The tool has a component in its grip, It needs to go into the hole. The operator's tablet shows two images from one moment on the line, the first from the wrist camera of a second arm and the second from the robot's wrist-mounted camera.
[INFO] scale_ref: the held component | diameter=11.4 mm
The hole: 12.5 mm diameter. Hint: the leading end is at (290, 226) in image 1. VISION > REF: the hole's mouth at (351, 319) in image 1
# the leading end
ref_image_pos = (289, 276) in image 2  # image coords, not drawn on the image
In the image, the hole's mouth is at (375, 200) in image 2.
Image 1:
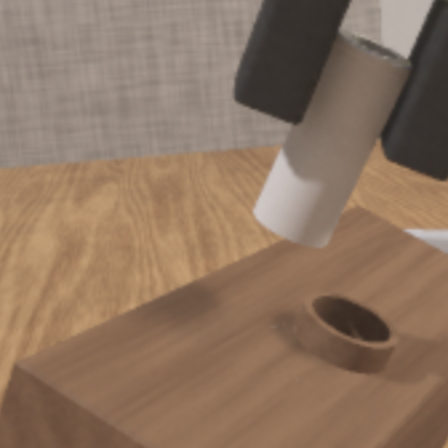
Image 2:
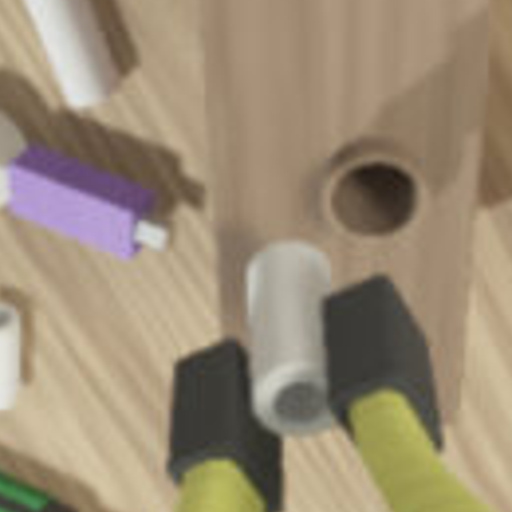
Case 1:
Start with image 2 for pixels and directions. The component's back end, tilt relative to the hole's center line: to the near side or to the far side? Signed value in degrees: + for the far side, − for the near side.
-2
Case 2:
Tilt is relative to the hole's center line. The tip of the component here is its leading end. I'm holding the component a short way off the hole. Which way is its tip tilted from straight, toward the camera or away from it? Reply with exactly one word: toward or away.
away
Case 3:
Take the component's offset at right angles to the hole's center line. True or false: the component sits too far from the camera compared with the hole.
True
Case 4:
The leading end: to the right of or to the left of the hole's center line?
left
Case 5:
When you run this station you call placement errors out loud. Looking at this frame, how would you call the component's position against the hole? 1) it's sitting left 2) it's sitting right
1
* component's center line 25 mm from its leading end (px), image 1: (367, 61)
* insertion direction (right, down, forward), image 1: [-0.37, 0.82, 0.44]
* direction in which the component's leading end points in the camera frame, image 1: [-0.40, 0.82, 0.41]
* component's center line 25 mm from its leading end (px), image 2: (299, 392)
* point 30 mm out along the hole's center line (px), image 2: (393, 334)
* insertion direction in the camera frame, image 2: [-0.09, -0.62, 0.78]
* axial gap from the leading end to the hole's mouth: 10.0 mm
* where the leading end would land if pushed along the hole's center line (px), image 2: (287, 234)
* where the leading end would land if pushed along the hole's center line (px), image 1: (265, 287)
